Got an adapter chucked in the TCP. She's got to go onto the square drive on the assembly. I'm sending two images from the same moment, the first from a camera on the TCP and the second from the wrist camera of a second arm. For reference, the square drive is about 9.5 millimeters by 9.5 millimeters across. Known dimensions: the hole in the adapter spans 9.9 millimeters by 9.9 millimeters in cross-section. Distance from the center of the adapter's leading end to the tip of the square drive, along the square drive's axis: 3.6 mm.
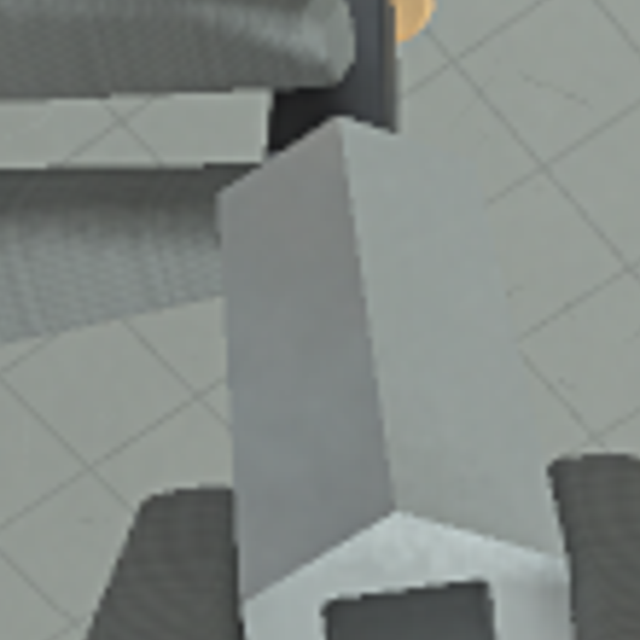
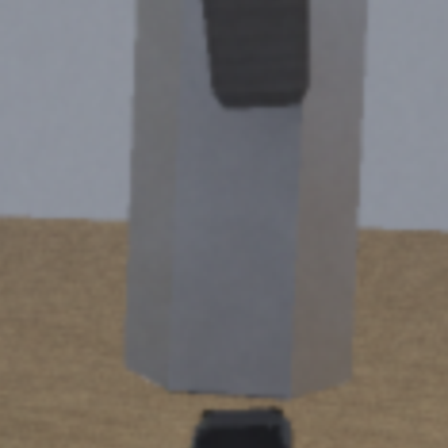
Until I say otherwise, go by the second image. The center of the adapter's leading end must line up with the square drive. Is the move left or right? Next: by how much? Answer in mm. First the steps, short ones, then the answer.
Leading end at (236, 376), square drive at (239, 417)
Gap along the axis ≈ 3.6 mm
Pushed straight on, it lands at (238, 413)
Its miss has a component of 0.9 px left
Scale that way ≈ 10.53 px/mm
Offset = 0.9 / 10.53 = 0.1 mm
Final answer: right, 0.1 mm
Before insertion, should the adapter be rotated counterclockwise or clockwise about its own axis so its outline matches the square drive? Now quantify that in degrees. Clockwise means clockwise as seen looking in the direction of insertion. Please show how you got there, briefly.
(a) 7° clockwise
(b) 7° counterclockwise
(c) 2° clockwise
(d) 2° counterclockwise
Across its leading end, its midline runs from (130, 369) to (343, 382)
Matched to the square drive, that would run from (130, 370) to (343, 382)
So it's rolled about 2° clockwise
Final answer: d
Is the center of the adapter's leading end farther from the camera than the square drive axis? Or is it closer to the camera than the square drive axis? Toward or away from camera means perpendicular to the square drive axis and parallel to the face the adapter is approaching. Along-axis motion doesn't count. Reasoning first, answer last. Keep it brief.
The second image: leading end at (236, 376), square drive at (239, 417)
The first image: leading end at (353, 234), square drive at (334, 213)
Let g be the gap along the axis, d the offset away from the second image's camera, and s the offset to the right in the second image
s ≈ -0.1 mm
In the second image it looks 3.9 mm out along the axis: 0.96 g + 0.29 d = 3.9
In the first image it looks 1.4 mm across the axis (right is positive): 0.98 d + 0.21 s = 1.4
Solving: g = 3.6 mm, d = 1.4 mm
Final answer: farther
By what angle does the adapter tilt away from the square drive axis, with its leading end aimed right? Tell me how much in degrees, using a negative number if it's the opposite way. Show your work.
Leading end at (236, 376)
20 mm back along its center line: (244, 167)
If it were straight, that would be at (221, 168)
The difference has a component of 23.1 px right
At about 10.64 px/mm, that's 23.1 / 10.64 = 2.2 mm
Its rear end leans asin(2.2 / 20) = 6° that way, so its leading end points left
Final answer: -6
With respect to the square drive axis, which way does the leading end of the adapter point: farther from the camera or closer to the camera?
closer
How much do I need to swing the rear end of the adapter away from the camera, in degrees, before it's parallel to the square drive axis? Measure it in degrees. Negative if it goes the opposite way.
-4
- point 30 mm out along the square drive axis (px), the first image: (329, 456)
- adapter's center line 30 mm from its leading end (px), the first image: (394, 521)
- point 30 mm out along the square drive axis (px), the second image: (217, 102)
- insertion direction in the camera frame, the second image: [0.08, 0.99, 0.12]
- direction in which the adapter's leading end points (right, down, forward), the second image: [-0.03, 1.00, 0.06]
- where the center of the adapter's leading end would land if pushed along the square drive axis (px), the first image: (353, 209)
